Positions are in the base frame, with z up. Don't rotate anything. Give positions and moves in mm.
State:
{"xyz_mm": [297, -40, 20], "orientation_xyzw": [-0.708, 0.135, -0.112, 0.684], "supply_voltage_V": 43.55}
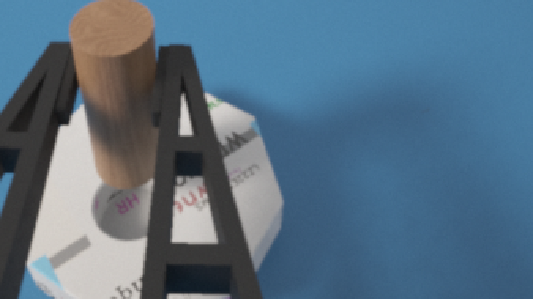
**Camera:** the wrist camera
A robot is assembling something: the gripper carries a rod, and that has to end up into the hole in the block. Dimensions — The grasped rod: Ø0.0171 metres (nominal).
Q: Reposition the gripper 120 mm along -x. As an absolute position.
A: [177, -40, 20]
